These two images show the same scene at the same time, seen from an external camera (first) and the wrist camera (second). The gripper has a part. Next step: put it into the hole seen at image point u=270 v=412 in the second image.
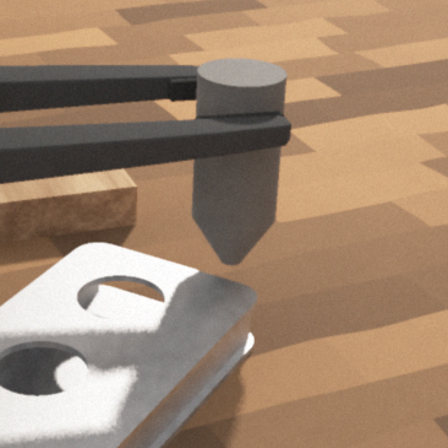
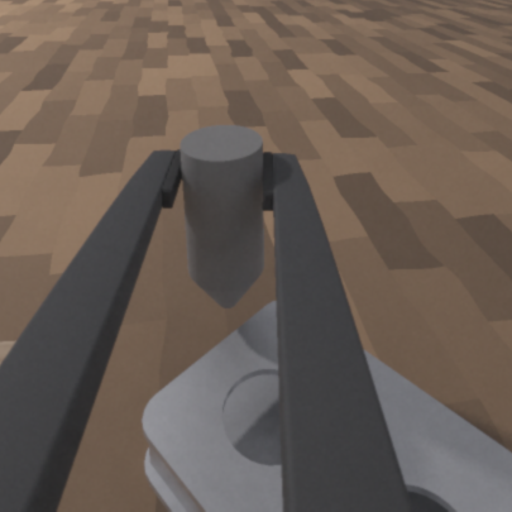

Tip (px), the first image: x=230, y=260
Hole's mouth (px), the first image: x=120, y=297
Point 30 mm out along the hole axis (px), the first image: x=123, y=181
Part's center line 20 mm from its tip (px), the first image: x=235, y=186
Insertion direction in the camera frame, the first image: [-0.05, 0.85, 0.52]
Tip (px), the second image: x=227, y=301
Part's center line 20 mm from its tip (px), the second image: x=225, y=239
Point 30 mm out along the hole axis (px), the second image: x=275, y=297
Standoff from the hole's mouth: 0.0003 m
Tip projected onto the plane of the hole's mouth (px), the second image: x=227, y=302
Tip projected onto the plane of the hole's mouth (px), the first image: x=230, y=261

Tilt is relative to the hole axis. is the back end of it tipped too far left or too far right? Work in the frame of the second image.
left

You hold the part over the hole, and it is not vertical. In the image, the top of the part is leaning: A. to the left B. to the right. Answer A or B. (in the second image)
A

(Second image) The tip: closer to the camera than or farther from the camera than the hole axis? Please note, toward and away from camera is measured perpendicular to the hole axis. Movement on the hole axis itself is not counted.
Farther

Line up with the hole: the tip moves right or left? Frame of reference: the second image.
Right

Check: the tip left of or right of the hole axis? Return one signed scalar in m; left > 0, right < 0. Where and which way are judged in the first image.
-0.0262

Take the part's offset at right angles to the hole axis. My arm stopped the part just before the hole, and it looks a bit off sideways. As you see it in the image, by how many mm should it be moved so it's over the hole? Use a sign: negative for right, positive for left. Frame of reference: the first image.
+26.2 mm
